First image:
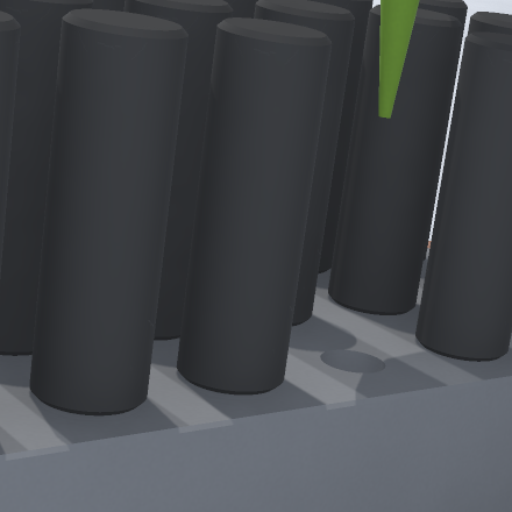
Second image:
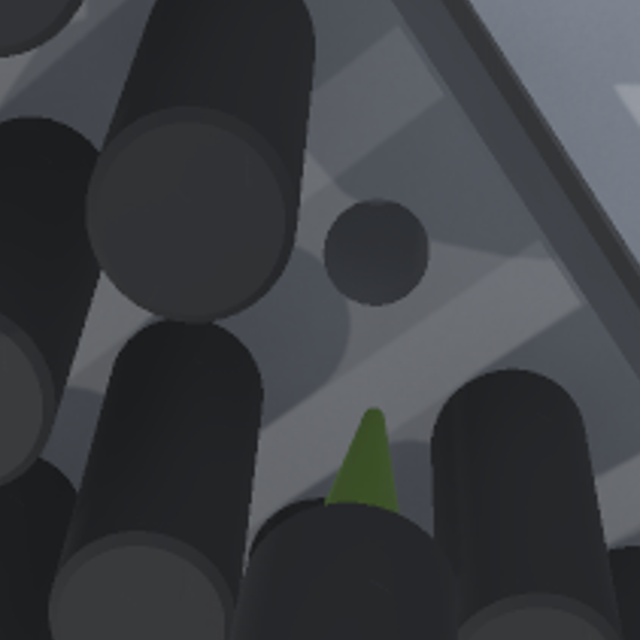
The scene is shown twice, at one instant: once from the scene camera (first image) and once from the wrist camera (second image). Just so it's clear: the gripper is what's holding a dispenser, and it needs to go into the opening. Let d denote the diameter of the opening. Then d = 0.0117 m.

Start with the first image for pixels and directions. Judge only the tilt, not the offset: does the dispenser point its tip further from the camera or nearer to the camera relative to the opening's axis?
Nearer

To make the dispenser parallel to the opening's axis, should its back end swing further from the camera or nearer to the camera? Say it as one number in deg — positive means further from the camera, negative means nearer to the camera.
-3
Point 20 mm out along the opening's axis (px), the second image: (375,317)
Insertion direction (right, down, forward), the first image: [-0.16, 0.94, 0.30]
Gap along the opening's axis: 43.8 mm
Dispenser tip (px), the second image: (373,417)
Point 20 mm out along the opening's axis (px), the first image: (369,253)

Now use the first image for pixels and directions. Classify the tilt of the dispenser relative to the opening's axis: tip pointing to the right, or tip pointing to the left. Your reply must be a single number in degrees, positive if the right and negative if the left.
1
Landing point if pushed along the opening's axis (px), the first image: (346,360)
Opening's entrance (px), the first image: (352,361)
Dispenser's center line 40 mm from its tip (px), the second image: (347,620)
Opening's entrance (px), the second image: (376,253)
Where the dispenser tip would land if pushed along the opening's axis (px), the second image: (376,263)

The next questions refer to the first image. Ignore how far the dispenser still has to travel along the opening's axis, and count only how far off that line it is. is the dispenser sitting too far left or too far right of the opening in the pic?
too far left

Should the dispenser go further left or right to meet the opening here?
right
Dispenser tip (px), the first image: (384,116)

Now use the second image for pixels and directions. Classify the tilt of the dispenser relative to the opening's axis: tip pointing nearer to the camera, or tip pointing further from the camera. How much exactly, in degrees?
Nearer, 1 degree
